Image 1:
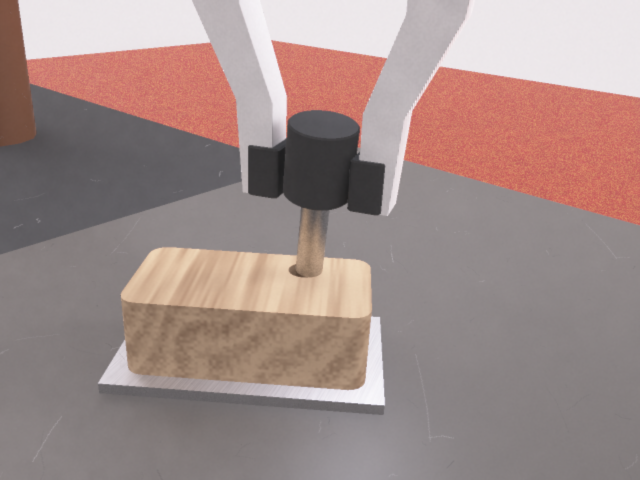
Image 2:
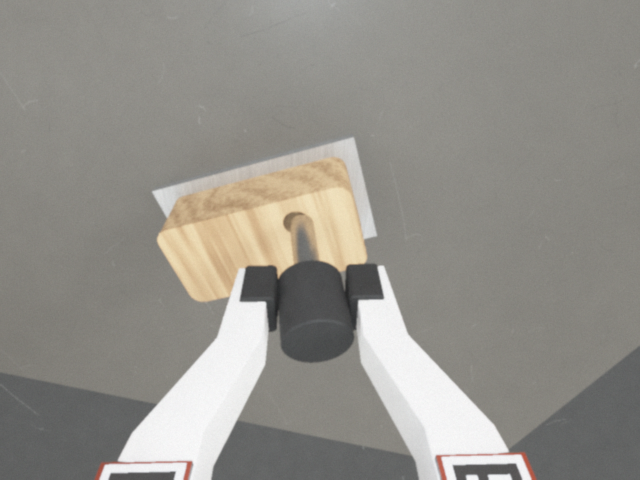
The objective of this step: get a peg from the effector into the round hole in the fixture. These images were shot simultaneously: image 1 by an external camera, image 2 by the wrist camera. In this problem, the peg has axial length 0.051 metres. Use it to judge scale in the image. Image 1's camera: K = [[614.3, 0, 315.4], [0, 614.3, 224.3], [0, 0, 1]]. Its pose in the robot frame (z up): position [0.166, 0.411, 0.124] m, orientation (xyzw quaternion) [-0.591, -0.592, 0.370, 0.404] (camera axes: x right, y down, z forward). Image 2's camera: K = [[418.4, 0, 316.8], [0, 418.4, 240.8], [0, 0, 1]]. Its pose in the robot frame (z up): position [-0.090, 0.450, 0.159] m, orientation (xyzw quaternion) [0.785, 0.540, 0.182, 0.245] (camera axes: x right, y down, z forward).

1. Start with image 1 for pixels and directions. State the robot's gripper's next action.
Swing the peg's rear end 3° left and 9° farther from the camera, pivoting on its tip. Shift the peg 1.8 mm left and 0.7 mm farther from the camera. Then guide it straight in.

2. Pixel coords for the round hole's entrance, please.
(303, 270)

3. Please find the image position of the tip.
(309, 269)

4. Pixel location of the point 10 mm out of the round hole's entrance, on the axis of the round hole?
(304, 242)

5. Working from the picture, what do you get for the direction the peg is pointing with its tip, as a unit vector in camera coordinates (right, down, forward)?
[-0.09, 0.84, 0.53]

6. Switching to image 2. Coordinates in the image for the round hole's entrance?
(296, 222)

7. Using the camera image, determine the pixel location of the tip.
(301, 224)

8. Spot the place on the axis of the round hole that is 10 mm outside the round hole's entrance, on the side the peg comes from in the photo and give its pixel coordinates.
(295, 238)

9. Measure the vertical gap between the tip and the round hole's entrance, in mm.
0.9

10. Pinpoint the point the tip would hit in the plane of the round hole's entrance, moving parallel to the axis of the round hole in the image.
(301, 222)

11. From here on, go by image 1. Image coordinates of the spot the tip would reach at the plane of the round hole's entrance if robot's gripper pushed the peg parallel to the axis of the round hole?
(309, 271)

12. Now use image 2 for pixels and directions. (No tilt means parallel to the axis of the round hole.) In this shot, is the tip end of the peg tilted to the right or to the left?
It's tilted to the left.

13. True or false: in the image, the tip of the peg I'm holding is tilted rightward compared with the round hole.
False
